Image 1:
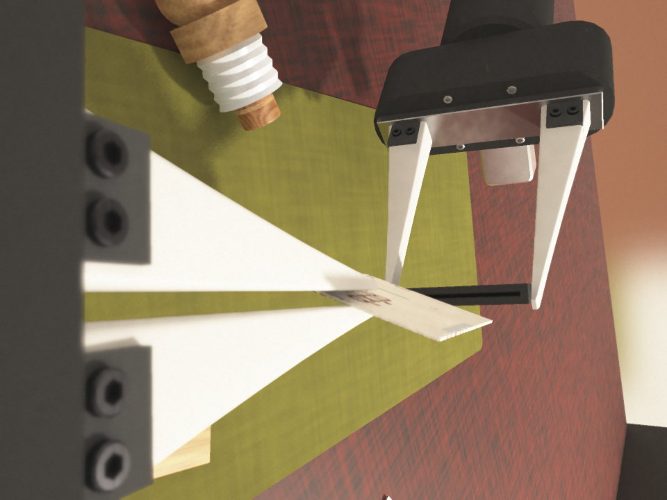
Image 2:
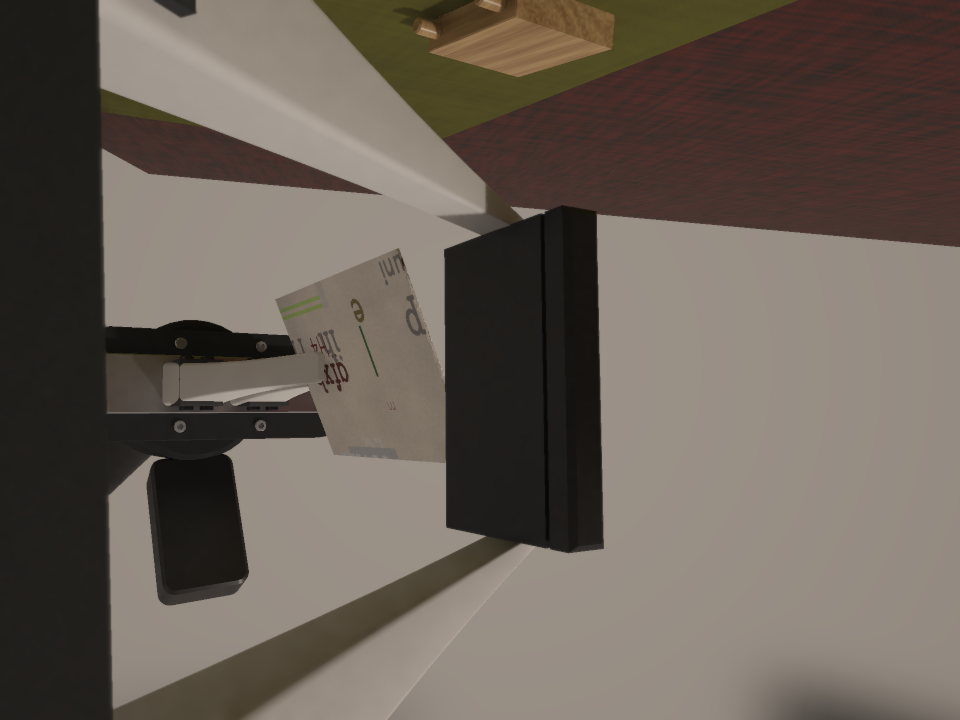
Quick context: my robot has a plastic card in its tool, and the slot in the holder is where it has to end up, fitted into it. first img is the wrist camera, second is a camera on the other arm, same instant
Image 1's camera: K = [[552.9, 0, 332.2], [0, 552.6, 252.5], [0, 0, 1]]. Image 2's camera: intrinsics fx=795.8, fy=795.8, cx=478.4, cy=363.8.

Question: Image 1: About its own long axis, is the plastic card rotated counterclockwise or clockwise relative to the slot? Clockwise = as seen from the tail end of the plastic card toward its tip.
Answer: clockwise

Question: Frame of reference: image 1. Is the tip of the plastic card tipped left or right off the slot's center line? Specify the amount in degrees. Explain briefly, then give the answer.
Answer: Tip at [426, 297]
50 mm back along its center line: [386, 299]
If it were straight, that would be at [386, 299]
The difference has a component of 0.0 px left
At about 2.98 px/mm, that's 0.0 / 2.98 = 0.0 mm
Its tail end leans asin(0.0 / 50) = 0° that way
So: 0 degrees

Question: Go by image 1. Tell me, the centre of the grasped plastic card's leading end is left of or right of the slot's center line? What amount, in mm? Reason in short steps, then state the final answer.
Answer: Tip at [426, 297], slot at [450, 296]
Gap along the axis ≈ 10.9 mm
Pushed straight in, it lands at [433, 296]
Its miss has a component of 17.1 px left
Scale that way ≈ 2.38 px/mm
Offset = 17.1 / 2.38 = 7.2 mm
So: left, 7.2 mm

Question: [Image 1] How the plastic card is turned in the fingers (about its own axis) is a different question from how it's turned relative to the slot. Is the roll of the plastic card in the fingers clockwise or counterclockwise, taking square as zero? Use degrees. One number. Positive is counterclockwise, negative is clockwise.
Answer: -22
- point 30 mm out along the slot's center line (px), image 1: [432, 297]
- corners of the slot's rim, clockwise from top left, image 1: [389, 296], [516, 292], [516, 295], [389, 299]
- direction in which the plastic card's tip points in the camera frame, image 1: [0.41, 0.06, 0.91]
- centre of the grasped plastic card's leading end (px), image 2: [436, 358]
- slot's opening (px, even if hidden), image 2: [460, 387]
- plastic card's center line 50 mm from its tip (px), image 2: [350, 371]
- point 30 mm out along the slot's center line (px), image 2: [399, 392]
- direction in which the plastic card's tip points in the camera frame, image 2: [0.54, -0.07, -0.84]
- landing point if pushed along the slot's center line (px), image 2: [460, 354]
